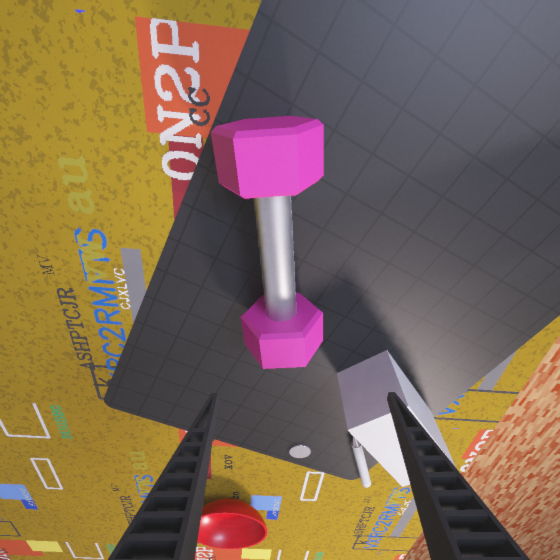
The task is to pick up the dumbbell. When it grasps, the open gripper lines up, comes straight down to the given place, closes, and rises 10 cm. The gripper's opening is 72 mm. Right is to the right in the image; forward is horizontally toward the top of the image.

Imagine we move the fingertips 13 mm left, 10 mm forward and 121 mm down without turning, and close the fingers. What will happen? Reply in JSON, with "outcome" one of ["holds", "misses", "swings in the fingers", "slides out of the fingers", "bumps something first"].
{"outcome": "holds"}
